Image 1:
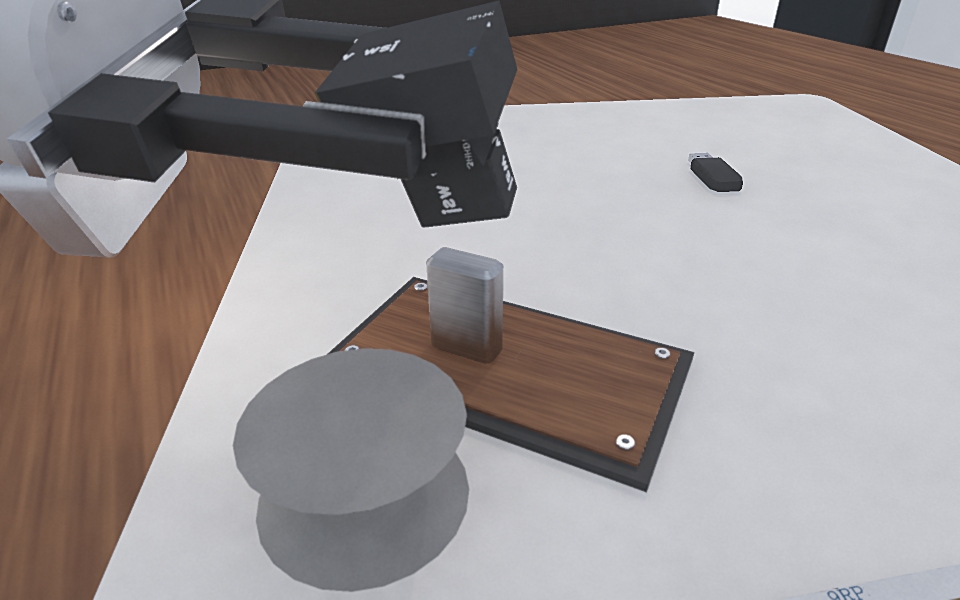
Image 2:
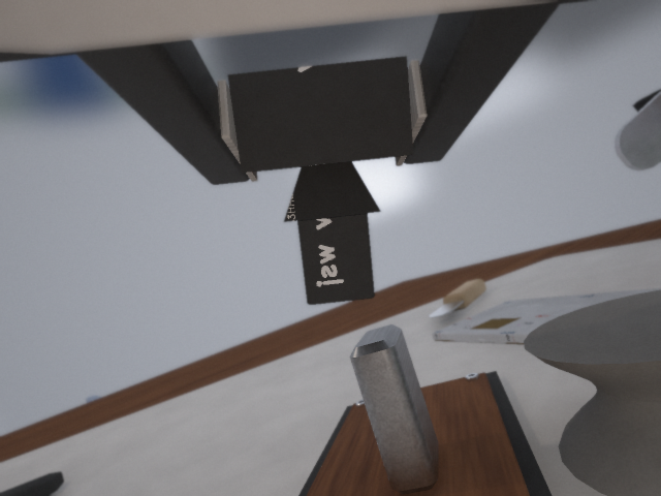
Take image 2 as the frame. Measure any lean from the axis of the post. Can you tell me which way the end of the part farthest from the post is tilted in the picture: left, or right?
Right

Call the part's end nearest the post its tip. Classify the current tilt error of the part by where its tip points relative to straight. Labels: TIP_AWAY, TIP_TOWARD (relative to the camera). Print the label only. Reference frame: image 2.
TIP_AWAY

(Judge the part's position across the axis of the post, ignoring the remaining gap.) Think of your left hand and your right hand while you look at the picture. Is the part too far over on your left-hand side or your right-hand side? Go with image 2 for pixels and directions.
It's too far over on the left-hand side.
